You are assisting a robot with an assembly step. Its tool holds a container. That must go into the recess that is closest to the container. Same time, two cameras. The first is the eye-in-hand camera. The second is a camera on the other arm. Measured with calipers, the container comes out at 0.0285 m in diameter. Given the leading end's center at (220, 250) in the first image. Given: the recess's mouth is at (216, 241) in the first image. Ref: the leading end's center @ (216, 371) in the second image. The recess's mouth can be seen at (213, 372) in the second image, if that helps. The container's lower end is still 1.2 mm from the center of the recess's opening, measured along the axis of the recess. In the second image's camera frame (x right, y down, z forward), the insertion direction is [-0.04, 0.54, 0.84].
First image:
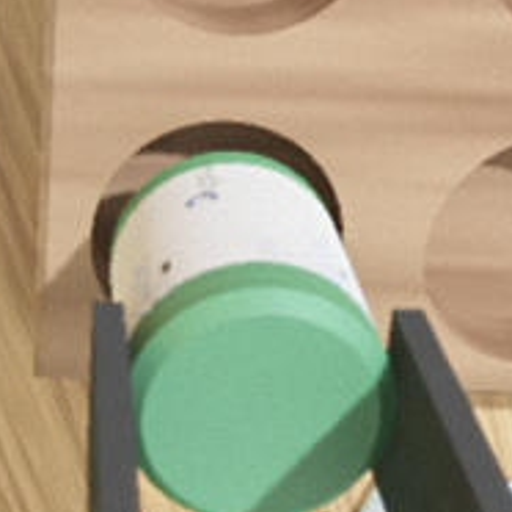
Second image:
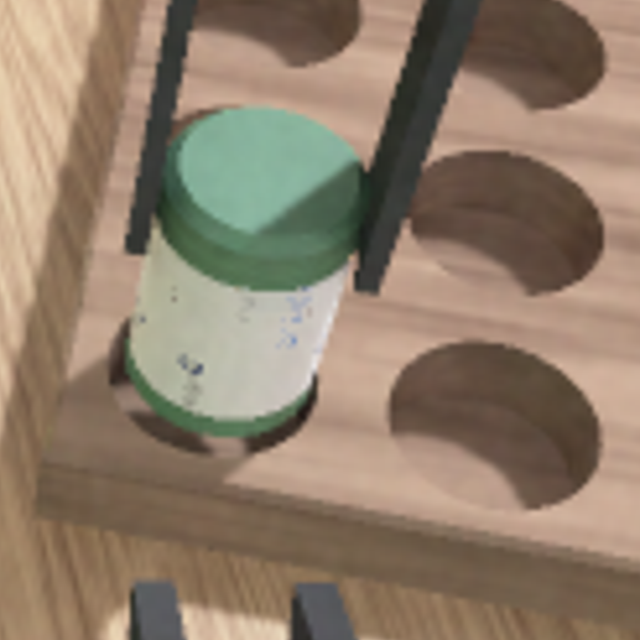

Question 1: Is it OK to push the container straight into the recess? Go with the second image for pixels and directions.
Yes. It's lined up and straight, so push it straight in.
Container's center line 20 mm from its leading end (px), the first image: (236, 320)
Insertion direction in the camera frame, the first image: [0.02, -0.45, 0.89]
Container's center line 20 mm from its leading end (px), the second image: (239, 283)
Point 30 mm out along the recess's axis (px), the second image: (248, 237)
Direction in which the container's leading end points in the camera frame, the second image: [-0.04, 0.54, 0.84]
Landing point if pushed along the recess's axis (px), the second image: (215, 376)
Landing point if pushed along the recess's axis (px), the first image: (219, 246)

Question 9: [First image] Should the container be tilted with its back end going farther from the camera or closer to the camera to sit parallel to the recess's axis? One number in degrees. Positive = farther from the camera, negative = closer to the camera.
0.1
